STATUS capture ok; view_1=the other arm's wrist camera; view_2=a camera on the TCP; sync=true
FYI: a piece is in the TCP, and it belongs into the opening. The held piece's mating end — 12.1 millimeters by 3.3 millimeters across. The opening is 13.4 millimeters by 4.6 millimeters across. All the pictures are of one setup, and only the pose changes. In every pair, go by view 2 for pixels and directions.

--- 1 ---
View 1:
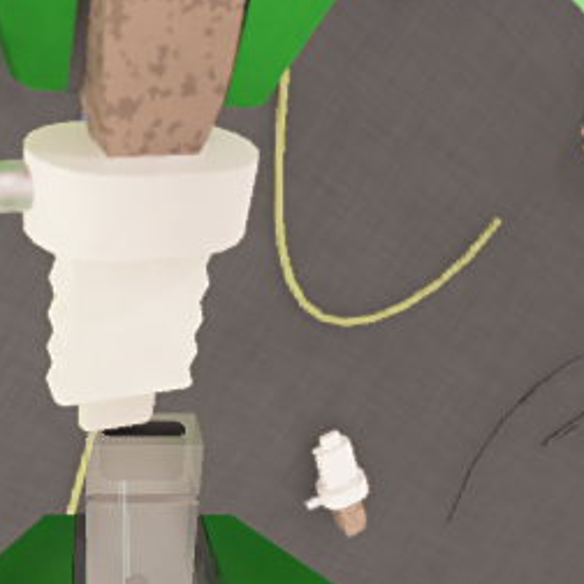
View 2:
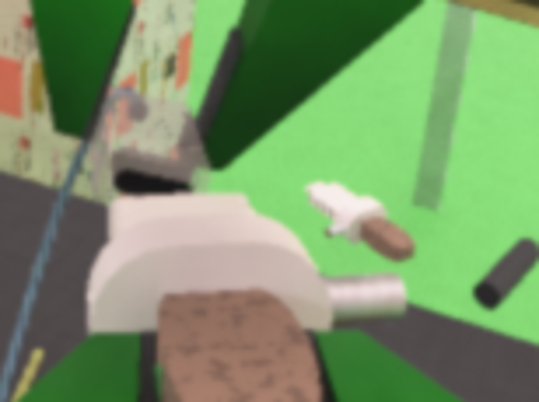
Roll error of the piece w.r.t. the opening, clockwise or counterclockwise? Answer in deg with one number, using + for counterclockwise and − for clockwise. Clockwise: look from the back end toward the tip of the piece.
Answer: 16.9
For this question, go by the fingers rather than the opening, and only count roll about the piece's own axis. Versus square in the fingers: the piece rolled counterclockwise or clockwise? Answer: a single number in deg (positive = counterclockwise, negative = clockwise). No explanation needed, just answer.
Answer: 0.8
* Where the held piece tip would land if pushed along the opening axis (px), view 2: (174, 203)
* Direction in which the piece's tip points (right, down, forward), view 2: [-0.14, -0.13, 0.98]

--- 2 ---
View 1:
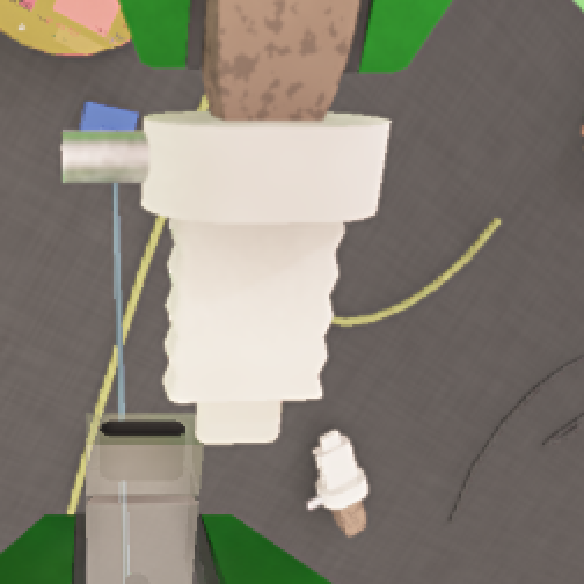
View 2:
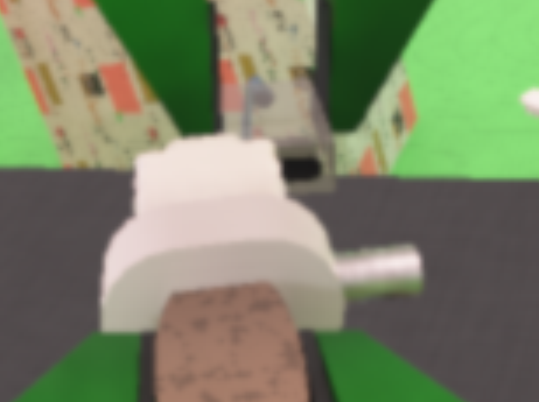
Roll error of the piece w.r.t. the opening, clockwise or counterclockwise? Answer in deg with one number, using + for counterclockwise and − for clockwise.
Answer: 2.8
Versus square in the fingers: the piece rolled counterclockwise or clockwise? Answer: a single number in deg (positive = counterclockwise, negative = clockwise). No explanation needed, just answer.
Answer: 7.1
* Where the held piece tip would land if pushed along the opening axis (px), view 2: (203, 137)
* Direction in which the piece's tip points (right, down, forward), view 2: [-0.06, -0.32, 0.95]
